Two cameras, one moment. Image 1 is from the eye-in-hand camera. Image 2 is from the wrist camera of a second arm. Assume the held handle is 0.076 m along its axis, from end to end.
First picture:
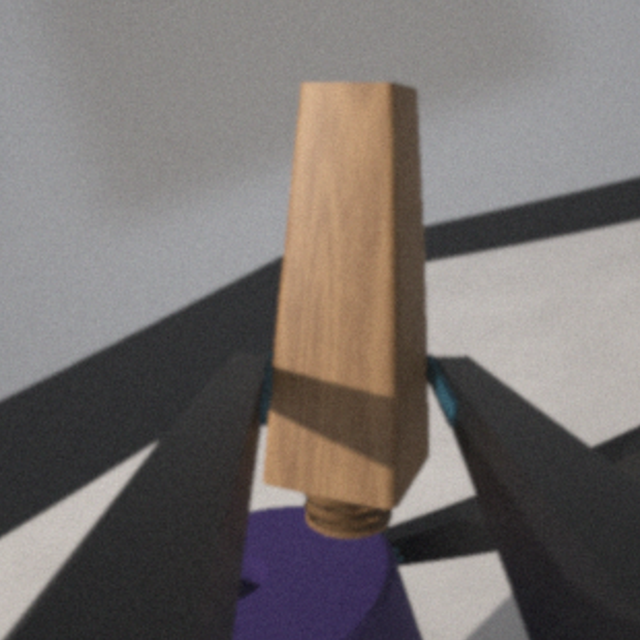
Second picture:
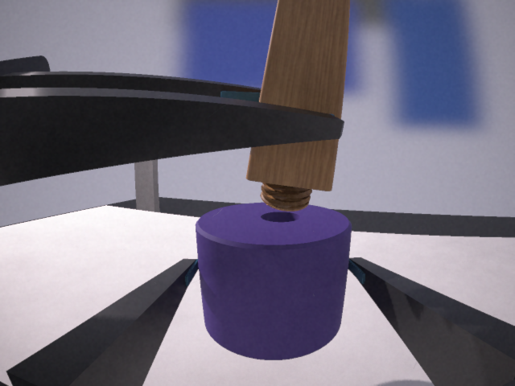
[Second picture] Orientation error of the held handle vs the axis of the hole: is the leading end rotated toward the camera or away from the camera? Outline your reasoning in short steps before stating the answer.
If it were straight, the held handle would be seen about 78° from end-on
It's seen about 62° from end-on
Its back end leans 78 - 62 = 16° toward the camera, so its leading end points away from the camera
=> away
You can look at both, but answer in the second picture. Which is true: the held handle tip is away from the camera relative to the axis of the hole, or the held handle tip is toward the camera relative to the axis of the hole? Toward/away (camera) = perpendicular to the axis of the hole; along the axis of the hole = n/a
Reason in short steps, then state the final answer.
The second picture: leading end at (284, 199), hole at (280, 216)
The first picture: leading end at (348, 518), hole at (228, 580)
Let g be the gap along the axis, d the offset away from the second picture's camera, and s the offset to the right in the second picture
s ≈ 1.5 mm
In the second picture it looks 5.4 mm out along the axis: 0.96 g + 0.26 d = 5.4
In the first picture it looks 24.0 mm across the axis (right is positive): -0.76 d + 0.65 s = 24.0
Solving: g = 13.8 mm, d = -30.3 mm
=> toward
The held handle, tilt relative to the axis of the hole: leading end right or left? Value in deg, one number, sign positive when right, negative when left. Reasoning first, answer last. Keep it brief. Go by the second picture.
Leading end at (284, 199)
50 mm back along its center line: (309, 34)
If it were straight, that would be at (284, 42)
The difference has a component of 22.3 px right
At about 3.44 px/mm, that's 22.3 / 3.44 = 6.5 mm
Its back end leans asin(6.5 / 50) = 7° that way, so its leading end points left
=> -7
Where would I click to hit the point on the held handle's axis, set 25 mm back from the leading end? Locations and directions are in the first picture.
(352, 391)
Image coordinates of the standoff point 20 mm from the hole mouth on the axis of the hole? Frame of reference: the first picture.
(193, 501)
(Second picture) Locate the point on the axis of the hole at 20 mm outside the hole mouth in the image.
(280, 170)
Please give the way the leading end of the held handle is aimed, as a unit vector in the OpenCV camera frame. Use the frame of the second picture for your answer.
[-0.11, 0.89, 0.44]
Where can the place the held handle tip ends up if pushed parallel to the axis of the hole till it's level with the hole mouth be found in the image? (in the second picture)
(284, 241)
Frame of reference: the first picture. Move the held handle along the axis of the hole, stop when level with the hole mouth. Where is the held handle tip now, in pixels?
(368, 576)
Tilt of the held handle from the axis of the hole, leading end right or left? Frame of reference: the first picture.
left
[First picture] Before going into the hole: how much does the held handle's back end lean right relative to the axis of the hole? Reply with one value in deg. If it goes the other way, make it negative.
18
